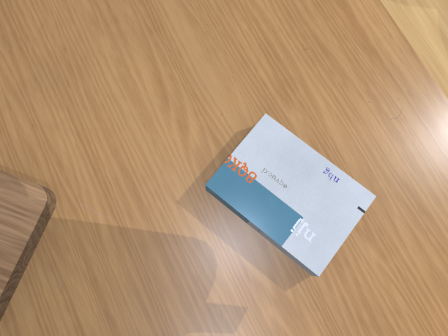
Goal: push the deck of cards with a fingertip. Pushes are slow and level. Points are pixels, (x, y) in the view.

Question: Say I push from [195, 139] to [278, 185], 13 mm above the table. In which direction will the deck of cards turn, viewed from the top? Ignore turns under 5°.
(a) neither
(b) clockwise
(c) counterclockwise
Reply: a

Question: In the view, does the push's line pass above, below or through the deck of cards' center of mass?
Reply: Through it

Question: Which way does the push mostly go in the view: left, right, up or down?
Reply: right
